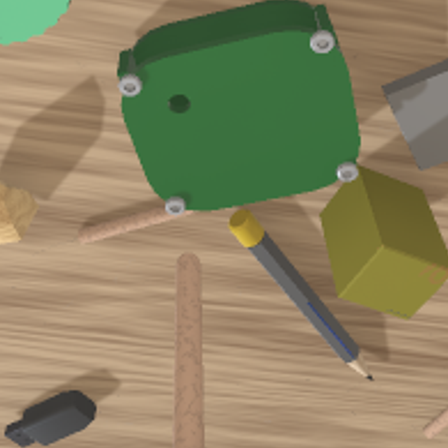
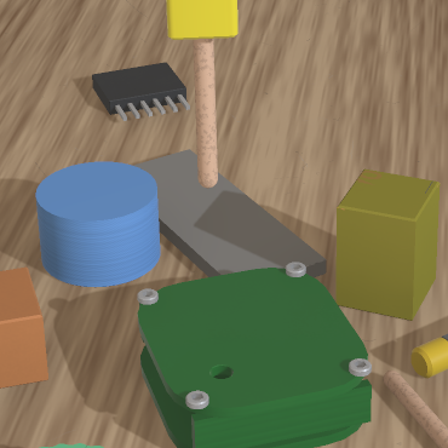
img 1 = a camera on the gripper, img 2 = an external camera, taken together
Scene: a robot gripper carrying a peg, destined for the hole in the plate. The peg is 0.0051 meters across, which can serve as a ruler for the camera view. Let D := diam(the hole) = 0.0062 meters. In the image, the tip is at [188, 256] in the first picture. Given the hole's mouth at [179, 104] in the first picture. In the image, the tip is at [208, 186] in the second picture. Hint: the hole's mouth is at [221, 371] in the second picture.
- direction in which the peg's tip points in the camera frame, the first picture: [0.00, -0.53, 0.85]
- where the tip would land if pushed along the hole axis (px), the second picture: [214, 366]
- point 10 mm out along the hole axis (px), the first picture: [178, 126]
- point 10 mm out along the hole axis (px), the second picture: [220, 341]
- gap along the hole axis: 56 mm

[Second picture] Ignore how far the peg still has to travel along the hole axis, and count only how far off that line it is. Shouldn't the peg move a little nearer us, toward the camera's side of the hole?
Yes

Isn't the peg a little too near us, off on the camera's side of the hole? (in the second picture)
No
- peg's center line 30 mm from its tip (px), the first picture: [188, 391]
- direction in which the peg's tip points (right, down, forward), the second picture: [0.04, 0.89, 0.46]

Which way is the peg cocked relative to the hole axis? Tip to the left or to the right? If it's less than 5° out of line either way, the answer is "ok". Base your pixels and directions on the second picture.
ok

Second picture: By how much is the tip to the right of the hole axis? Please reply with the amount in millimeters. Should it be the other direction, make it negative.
-2

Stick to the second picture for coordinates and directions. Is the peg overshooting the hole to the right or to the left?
left
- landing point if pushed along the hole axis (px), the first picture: [188, 98]
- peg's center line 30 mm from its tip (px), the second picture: [204, 80]

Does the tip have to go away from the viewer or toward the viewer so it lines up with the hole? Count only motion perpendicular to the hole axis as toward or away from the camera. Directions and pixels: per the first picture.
away

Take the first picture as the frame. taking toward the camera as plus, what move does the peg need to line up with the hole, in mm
-2 mm
